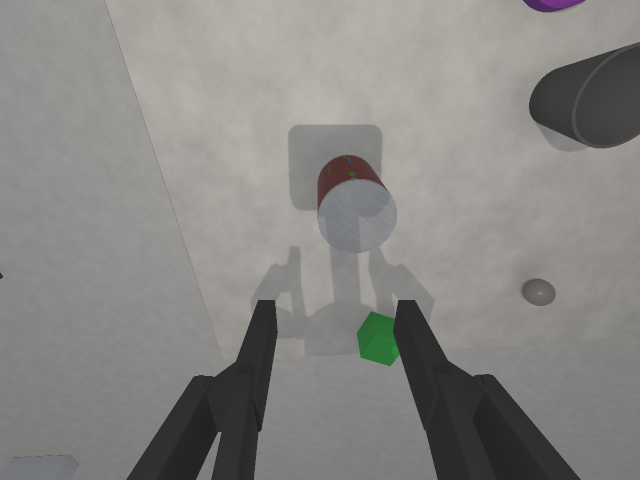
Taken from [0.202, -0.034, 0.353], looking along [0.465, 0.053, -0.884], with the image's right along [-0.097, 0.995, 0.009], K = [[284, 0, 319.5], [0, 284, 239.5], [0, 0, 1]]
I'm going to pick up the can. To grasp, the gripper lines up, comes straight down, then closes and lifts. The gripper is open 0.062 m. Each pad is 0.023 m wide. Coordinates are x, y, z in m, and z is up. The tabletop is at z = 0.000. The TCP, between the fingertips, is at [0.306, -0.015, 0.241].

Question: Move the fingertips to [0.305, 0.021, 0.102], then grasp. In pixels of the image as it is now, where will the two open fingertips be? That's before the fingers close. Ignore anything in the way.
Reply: [332, 216] and [396, 216]

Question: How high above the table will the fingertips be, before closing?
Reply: 0.102 m

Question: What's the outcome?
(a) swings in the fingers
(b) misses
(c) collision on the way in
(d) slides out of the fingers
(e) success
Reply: c

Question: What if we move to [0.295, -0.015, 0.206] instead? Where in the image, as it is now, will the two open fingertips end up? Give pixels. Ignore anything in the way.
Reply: [284, 263] and [385, 263]

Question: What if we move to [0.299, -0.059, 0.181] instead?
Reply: [223, 244] and [313, 244]

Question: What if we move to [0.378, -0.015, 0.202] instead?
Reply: [280, 352] and [362, 352]

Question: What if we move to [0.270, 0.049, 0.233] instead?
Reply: [408, 260] and [532, 260]
